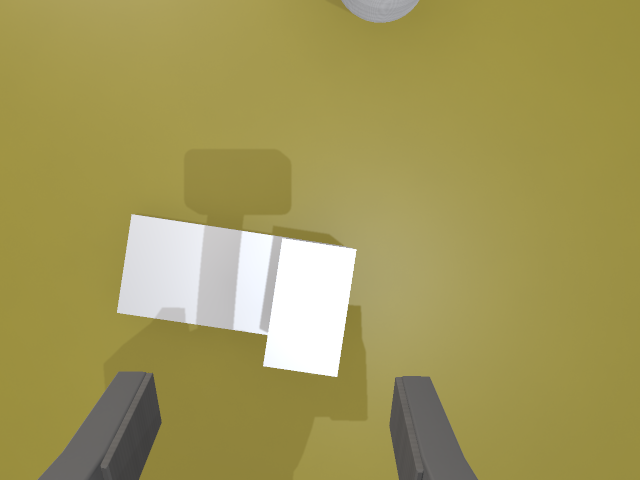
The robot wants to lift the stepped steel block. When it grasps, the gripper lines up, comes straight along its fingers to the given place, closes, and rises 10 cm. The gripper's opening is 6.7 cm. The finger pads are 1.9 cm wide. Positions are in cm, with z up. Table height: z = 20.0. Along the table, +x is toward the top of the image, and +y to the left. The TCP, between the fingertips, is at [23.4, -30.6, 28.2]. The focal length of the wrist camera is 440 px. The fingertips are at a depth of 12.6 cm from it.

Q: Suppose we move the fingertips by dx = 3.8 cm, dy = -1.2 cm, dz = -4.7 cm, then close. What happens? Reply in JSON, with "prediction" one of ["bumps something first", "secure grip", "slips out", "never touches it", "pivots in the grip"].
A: {"prediction": "secure grip"}

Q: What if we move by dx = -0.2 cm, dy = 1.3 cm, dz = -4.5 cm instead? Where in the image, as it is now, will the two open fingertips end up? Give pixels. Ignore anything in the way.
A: [165, 362] and [338, 364]

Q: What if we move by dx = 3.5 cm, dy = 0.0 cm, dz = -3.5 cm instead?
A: [192, 267] and [374, 271]

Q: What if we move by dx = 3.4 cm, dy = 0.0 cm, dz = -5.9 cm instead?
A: [207, 265] and [367, 268]

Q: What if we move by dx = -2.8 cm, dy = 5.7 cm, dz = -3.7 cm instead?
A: [37, 437] and [219, 440]

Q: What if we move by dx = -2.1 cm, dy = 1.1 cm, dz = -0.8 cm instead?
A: [131, 455] and [350, 458]

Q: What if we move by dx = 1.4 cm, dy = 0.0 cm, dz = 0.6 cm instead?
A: [150, 354] and [395, 358]
